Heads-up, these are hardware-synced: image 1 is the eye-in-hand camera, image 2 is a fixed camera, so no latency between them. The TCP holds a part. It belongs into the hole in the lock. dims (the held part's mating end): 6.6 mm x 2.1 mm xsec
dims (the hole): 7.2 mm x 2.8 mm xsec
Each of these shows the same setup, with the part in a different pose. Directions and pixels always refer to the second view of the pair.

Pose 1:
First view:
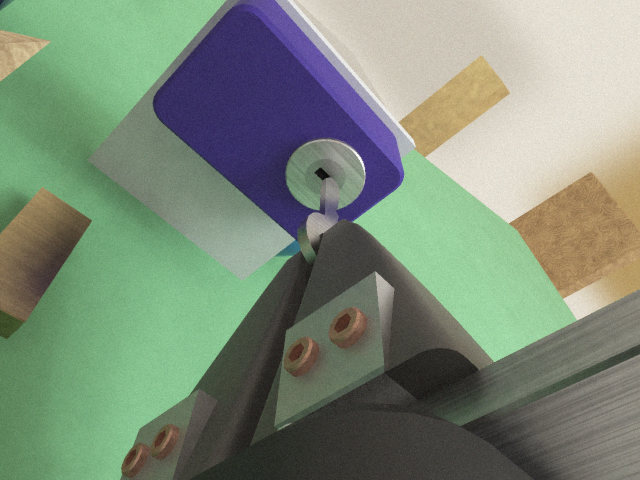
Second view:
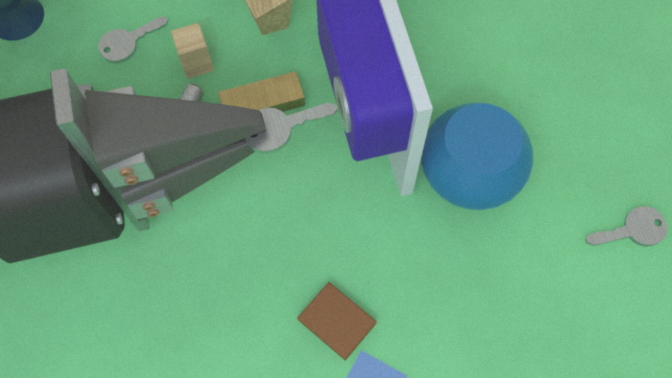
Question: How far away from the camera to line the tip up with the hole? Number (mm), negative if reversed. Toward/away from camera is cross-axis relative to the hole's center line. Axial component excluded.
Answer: 1.7
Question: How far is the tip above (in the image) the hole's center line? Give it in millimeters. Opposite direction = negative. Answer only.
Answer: -0.8
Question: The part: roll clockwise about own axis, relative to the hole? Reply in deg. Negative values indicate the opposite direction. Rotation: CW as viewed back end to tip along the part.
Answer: 0
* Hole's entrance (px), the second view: (340, 105)
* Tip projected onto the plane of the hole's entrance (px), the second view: (341, 106)
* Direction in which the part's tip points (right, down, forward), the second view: [0.95, -0.32, 0.05]

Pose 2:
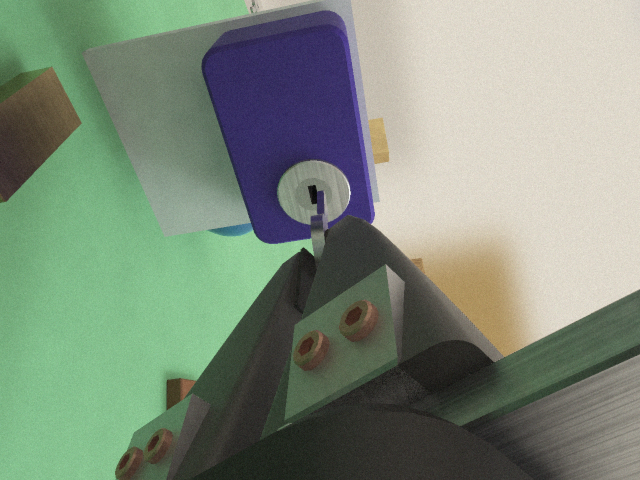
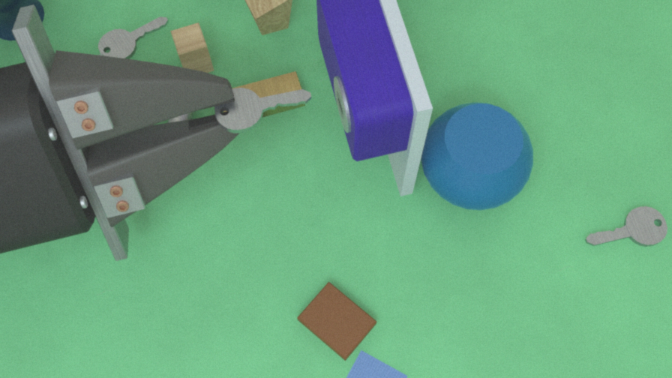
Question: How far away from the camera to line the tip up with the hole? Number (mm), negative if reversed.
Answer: 1.0
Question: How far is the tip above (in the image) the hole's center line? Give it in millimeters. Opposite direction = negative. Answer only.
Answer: 6.8
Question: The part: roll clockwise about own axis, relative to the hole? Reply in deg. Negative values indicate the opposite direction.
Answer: 0
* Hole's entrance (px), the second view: (340, 105)
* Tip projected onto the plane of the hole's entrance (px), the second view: (337, 89)
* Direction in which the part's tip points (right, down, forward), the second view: [0.97, -0.21, 0.11]

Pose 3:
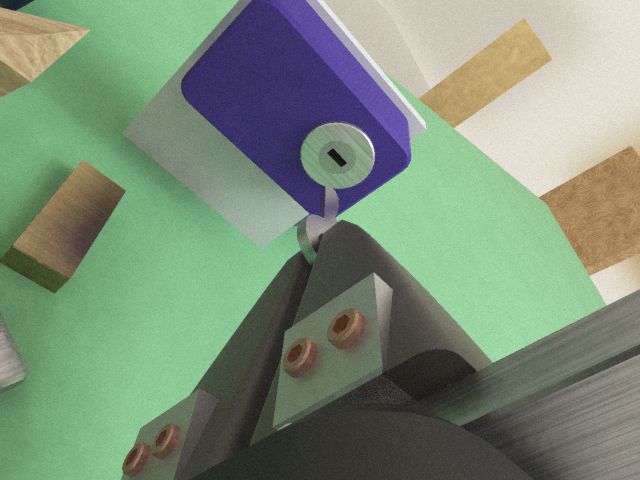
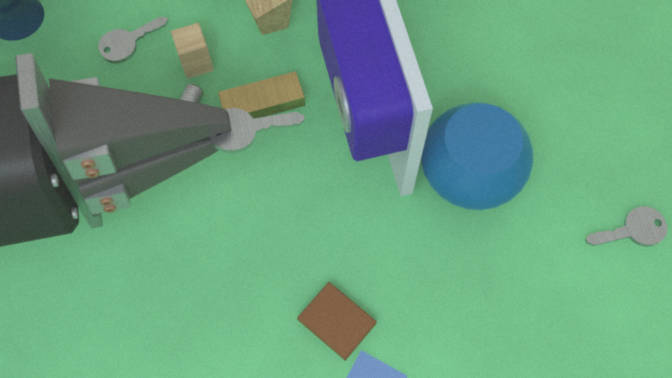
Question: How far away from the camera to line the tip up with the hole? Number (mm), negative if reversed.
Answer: -1.3
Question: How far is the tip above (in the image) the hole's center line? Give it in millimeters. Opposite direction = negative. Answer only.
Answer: -2.1
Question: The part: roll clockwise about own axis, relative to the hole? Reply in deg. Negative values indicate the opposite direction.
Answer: 0
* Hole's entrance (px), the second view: (340, 105)
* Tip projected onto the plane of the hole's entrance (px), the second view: (341, 109)
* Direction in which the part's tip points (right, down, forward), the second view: [0.97, -0.18, 0.17]

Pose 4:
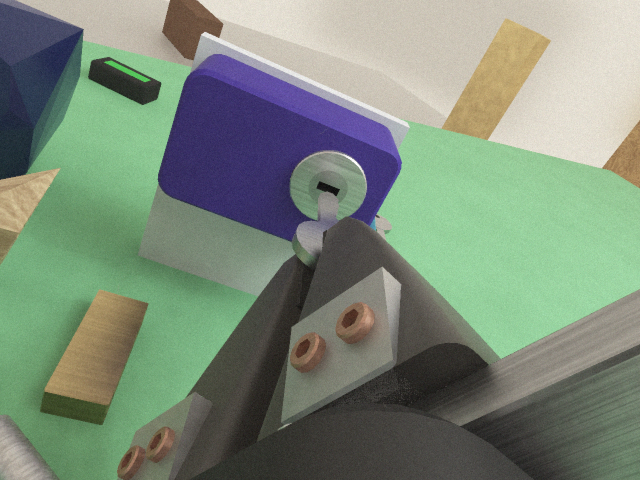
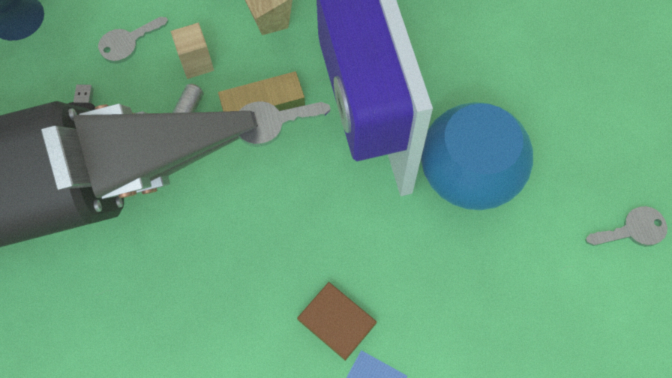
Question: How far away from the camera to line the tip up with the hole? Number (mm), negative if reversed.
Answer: 0.1
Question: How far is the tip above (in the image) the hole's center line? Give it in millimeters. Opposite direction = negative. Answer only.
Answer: -0.2
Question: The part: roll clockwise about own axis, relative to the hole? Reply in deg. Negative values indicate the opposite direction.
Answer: 0
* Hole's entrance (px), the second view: (340, 105)
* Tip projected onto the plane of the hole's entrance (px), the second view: (340, 105)
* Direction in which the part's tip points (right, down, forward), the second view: [0.97, -0.23, 0.08]
